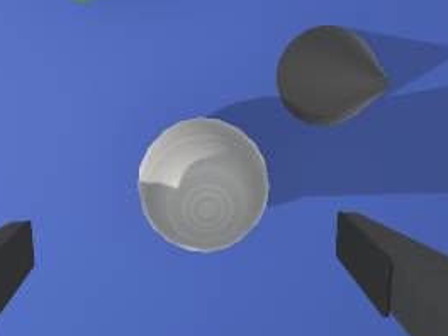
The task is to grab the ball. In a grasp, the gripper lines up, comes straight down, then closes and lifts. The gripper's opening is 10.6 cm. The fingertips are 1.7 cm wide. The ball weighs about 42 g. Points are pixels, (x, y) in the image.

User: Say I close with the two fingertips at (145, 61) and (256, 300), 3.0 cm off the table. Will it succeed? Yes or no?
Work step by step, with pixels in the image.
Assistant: Way in: clear.
The fingers overlap it by 2.1 cm from their tips.
Width at the pads: 4.9 cm
Once gripped, the pads press on it about 10° from head-on.
Weight: about 42 g
Center of mass: (203, 182), 0.0 cm horizontally from the middle of where it's gripped
The pads can hold that.
Answer: Yes
